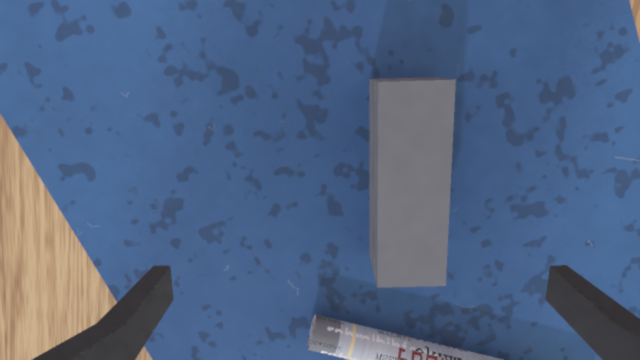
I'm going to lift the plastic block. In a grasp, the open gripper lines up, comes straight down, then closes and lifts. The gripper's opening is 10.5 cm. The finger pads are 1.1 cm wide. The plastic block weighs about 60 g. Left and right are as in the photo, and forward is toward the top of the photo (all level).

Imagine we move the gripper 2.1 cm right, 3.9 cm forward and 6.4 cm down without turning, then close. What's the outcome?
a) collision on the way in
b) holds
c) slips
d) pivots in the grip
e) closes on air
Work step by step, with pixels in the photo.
Open fingertips: [268, 117] and [533, 116]
Their height above the table: 1.4 cm
Way in: clear.
The fingers overlap it by 1.7 cm from their tips.
Width at the pads: 2.7 cm
Once gripped, the pads press on it head-on.
Weight: about 60 g
Center of mass: [406, 179], 2.5 cm horizontally from the middle of where it's gripped
The pads can hold that.
Answer: b

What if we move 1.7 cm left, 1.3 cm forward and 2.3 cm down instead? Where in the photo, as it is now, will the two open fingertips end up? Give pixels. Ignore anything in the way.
[141, 212] and [465, 211]

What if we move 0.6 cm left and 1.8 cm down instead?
[172, 256] and [501, 255]

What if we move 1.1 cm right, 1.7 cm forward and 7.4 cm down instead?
[250, 165] and [492, 165]
